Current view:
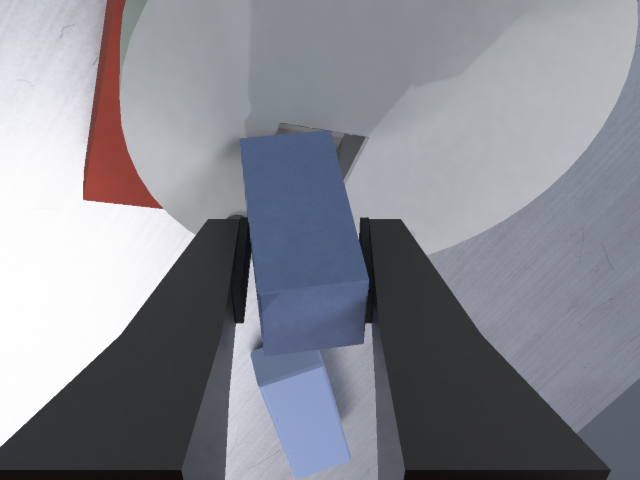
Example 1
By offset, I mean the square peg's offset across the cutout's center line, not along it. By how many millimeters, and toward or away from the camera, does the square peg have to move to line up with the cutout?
2.7 mm away from the camera.
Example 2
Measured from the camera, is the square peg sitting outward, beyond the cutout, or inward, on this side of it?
Inward
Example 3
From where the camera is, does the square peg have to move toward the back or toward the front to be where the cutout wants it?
back
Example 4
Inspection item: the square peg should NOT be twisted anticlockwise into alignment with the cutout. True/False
True
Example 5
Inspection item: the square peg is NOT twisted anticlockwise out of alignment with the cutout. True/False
False
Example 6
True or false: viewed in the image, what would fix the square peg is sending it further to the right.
True
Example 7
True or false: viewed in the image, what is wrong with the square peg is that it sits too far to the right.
False
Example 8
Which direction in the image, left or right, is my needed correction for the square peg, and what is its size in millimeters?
Right, 4.1 mm
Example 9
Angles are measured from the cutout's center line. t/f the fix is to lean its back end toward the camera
false
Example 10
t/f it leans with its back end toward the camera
true
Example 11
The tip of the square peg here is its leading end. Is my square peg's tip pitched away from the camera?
Yes.
